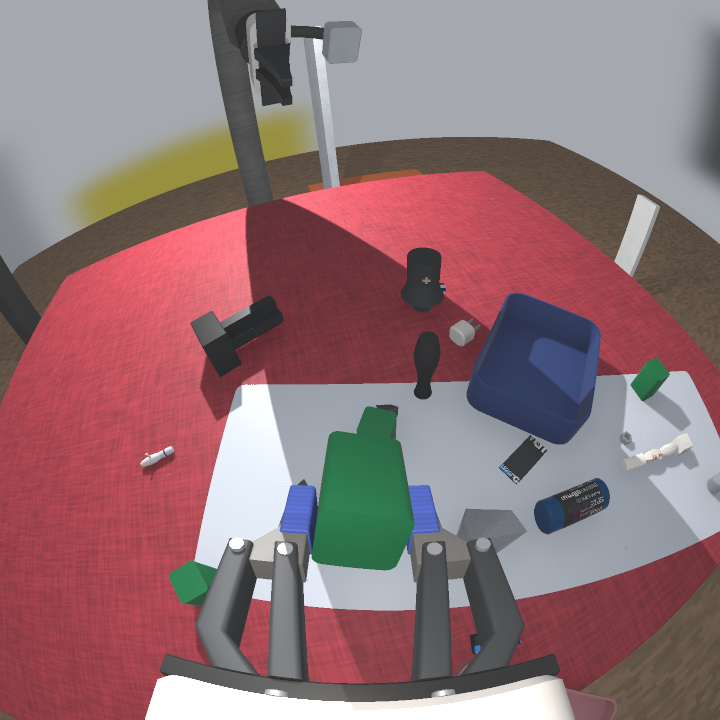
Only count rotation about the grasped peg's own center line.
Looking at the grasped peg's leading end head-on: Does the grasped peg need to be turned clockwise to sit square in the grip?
Yes
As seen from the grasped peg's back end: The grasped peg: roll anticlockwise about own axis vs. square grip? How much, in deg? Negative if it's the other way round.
-10
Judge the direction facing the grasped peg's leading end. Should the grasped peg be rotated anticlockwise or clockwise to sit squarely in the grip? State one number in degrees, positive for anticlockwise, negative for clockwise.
-10
